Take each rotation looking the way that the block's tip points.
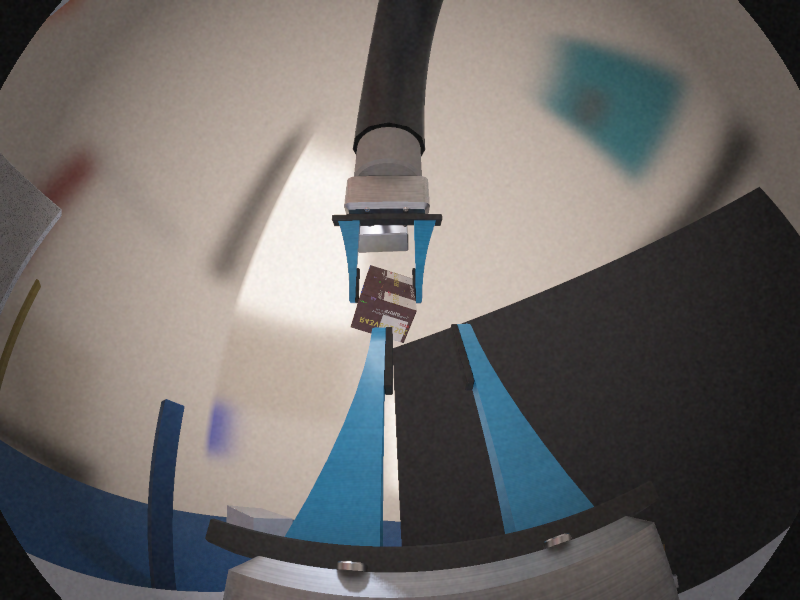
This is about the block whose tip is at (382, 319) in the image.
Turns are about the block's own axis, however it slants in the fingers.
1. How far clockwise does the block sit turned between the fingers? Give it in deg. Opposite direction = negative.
-19
